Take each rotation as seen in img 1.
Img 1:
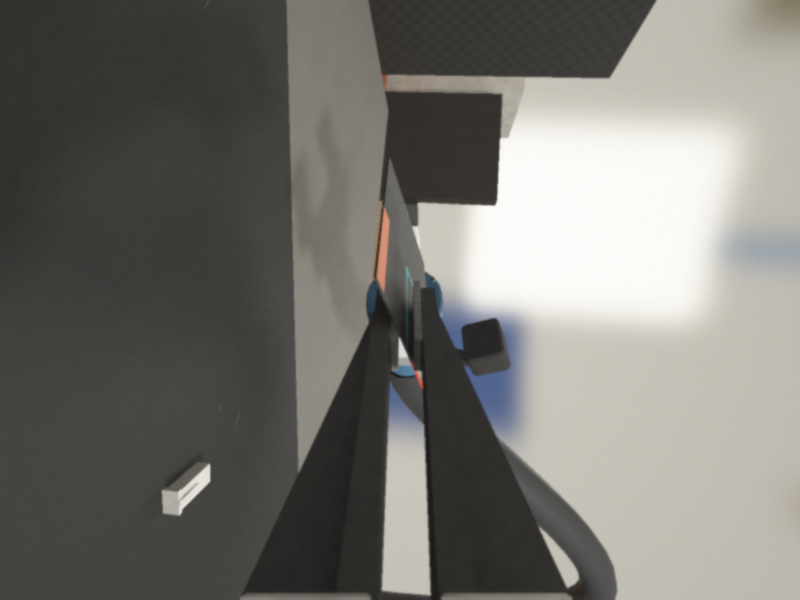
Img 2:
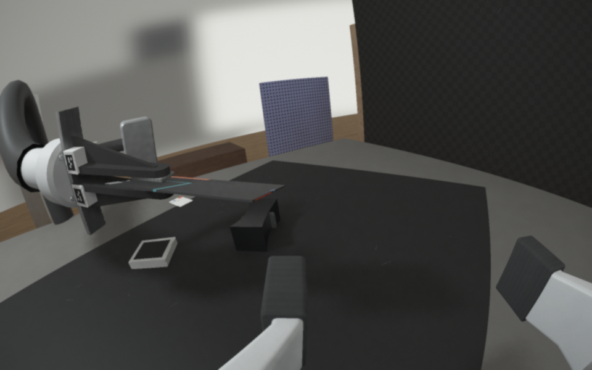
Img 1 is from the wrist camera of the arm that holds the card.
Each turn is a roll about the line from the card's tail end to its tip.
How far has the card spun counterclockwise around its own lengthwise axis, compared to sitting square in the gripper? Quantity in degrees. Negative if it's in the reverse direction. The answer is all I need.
17
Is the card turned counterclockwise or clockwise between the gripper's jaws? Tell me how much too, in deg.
17 degrees counterclockwise
